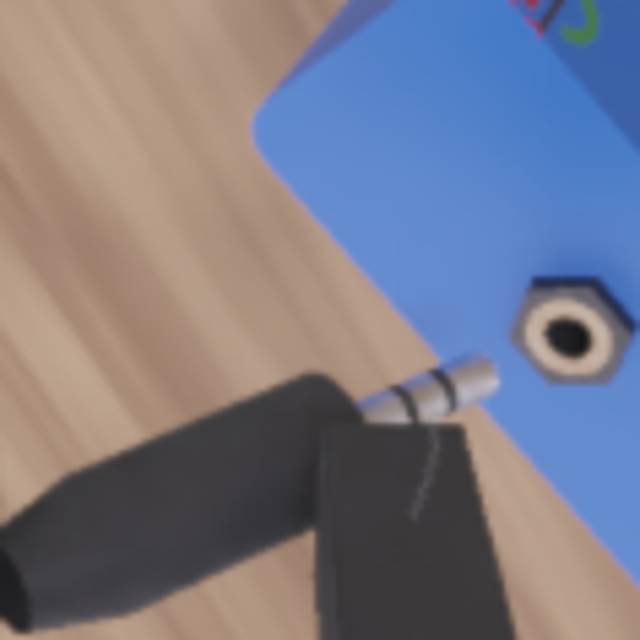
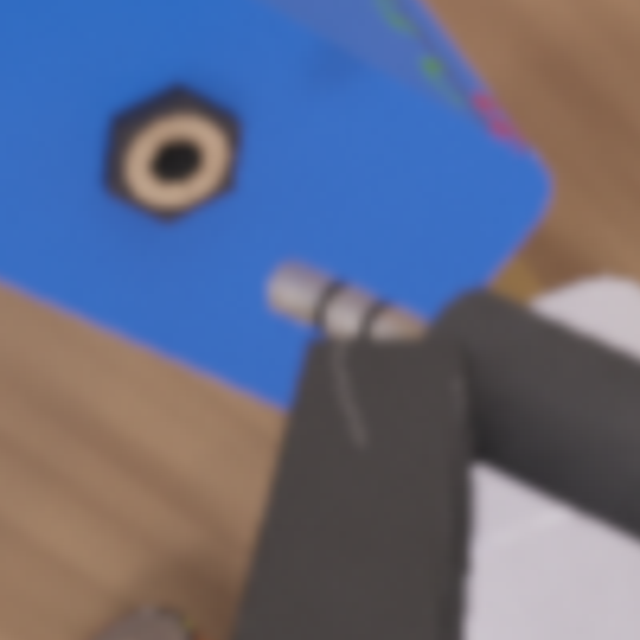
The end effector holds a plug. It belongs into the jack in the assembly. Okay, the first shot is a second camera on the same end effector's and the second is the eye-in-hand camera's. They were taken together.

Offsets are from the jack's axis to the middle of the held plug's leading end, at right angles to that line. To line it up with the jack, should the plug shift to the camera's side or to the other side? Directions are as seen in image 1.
the other side
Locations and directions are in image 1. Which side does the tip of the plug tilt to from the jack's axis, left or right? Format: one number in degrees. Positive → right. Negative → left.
29
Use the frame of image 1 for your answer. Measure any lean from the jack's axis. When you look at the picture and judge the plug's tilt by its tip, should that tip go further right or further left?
The tip should go further left.
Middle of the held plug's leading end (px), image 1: (486, 371)
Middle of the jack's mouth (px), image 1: (568, 337)
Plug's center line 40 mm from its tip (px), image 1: (11, 583)
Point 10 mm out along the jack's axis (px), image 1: (529, 411)
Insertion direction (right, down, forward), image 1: [0.41, -0.54, 0.73]
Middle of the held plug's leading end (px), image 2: (280, 281)
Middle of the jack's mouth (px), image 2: (176, 161)
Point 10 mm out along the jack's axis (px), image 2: (222, 244)
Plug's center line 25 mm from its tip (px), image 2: (602, 431)
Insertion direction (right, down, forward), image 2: [-0.41, -0.55, 0.73]
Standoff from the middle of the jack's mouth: 10.9 mm
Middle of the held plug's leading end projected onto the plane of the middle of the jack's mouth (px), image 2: (228, 190)
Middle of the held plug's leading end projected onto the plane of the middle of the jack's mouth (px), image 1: (531, 292)
